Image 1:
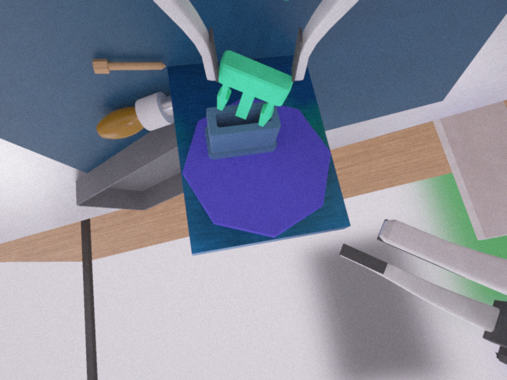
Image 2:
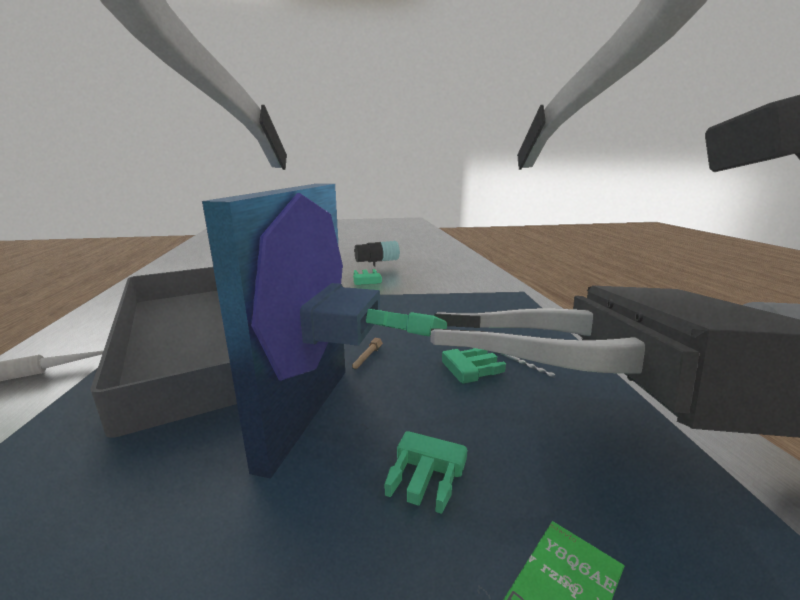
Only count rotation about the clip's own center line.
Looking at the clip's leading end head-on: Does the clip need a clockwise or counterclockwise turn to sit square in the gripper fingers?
Clockwise
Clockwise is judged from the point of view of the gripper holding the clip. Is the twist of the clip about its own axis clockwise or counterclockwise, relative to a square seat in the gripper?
Clockwise
